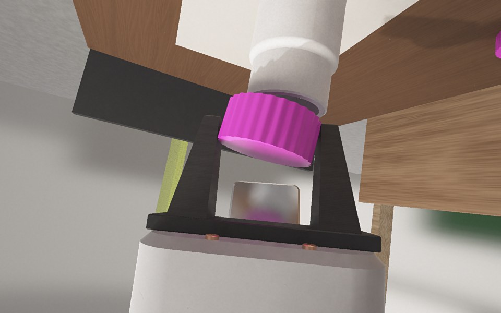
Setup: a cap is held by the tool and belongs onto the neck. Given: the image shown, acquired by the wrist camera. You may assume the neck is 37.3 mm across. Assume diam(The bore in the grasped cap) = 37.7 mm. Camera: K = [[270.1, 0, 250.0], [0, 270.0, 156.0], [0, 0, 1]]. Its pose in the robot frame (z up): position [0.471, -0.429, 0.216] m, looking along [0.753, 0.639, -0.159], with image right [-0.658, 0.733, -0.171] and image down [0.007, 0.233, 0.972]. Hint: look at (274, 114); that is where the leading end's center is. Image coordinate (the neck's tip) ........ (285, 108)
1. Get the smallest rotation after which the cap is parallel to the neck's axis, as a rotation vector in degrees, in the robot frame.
[-5, -4, 0]
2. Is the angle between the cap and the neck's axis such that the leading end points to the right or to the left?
Right
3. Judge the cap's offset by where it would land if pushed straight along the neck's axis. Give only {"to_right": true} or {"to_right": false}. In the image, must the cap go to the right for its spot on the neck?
{"to_right": true}
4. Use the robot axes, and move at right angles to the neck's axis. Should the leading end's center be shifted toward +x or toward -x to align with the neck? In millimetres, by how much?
-x, 0.9 mm
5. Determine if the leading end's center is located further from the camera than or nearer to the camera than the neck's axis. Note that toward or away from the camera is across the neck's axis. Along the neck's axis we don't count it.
Nearer
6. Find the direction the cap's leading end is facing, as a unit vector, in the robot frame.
[-0.07, 0.08, -0.99]
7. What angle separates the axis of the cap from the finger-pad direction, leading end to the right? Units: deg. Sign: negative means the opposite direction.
11
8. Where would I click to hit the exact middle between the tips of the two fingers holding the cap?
(269, 122)
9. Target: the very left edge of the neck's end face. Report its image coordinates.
(247, 102)
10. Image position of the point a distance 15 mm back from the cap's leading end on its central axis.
(265, 145)
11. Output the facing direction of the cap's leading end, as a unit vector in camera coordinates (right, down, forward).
[0.28, -0.95, 0.15]
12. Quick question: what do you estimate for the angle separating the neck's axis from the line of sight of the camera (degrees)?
70°
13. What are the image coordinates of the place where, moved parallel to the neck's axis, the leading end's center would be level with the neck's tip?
(276, 104)
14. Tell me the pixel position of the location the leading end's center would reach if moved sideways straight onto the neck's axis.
(283, 118)
